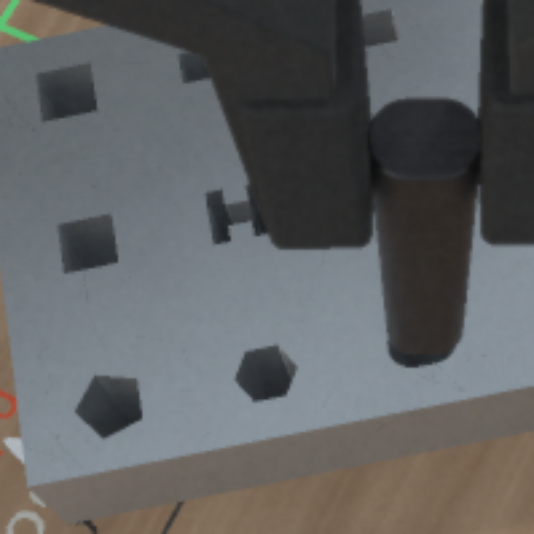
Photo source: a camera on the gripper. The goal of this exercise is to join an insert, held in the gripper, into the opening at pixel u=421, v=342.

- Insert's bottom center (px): (425, 327)
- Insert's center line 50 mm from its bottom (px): (425, 191)
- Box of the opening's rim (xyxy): [387, 316, 456, 367]
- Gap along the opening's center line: 28 mm
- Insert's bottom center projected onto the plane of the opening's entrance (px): (434, 404)
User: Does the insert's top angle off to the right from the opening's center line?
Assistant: Yes
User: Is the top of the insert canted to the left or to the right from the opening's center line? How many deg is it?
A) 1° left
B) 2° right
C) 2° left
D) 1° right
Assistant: B
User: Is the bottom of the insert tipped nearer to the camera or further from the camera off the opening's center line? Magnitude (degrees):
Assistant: Further, 11°
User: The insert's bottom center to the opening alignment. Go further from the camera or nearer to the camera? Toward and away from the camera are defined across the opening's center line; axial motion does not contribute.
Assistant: Further
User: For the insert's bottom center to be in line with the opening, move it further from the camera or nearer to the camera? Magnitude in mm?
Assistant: Further, 12 mm
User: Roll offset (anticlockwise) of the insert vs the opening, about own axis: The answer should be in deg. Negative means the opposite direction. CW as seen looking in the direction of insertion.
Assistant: -10
